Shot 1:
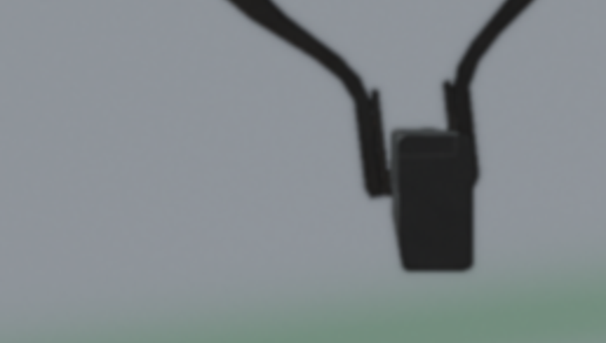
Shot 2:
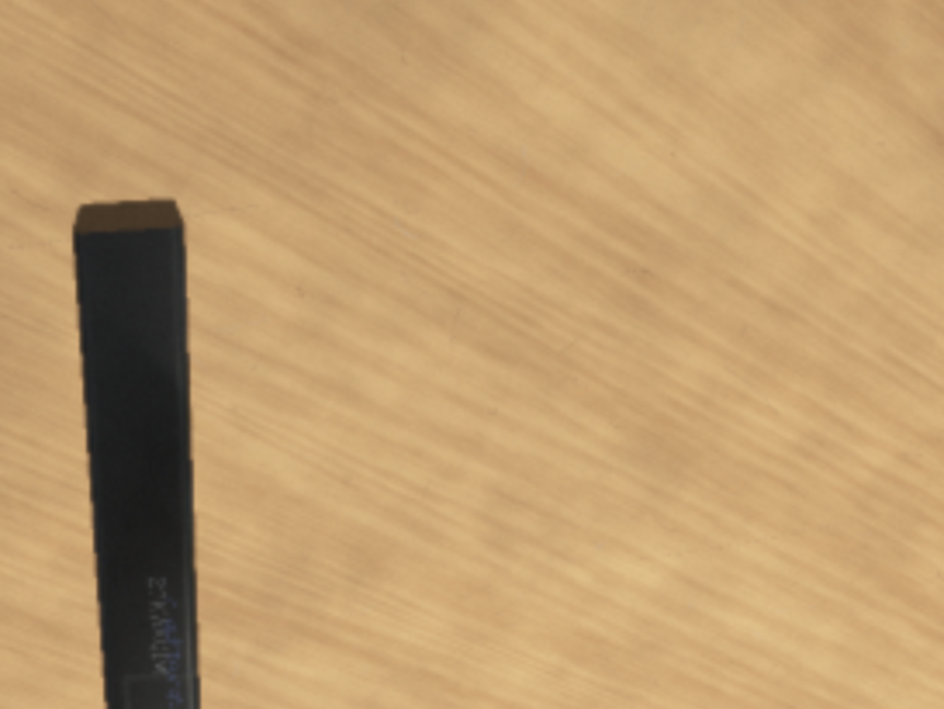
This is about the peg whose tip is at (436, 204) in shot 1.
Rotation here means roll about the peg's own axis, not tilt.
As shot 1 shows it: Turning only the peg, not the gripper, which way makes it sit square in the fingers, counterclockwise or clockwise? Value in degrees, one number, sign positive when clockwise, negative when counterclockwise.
-6
